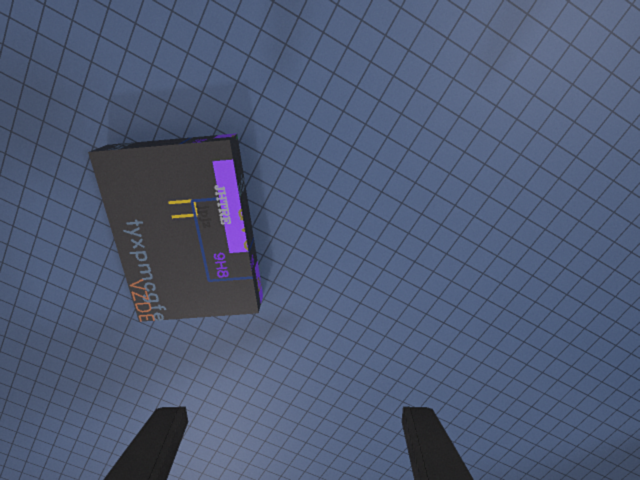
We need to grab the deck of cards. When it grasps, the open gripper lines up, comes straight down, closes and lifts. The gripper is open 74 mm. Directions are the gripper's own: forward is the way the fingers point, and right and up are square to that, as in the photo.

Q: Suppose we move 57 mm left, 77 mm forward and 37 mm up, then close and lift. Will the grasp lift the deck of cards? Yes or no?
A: Yes

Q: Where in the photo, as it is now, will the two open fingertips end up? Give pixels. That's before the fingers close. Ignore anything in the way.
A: (106, 231) and (261, 231)
